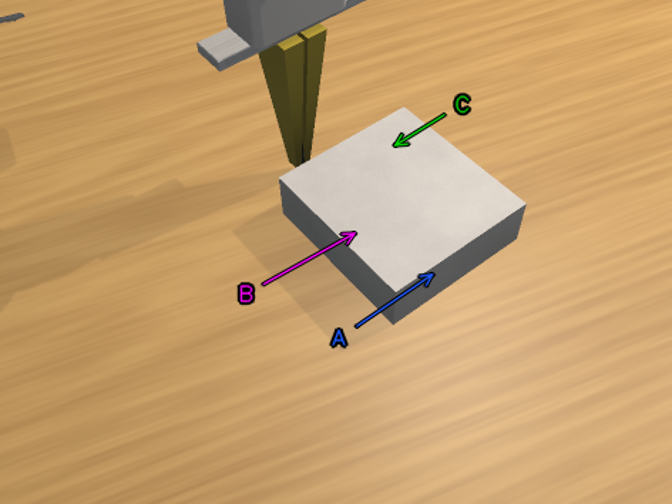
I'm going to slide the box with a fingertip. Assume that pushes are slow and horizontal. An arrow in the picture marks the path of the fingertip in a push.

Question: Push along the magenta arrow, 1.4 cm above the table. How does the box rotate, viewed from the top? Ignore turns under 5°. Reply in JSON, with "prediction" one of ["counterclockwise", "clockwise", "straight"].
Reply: {"prediction": "straight"}
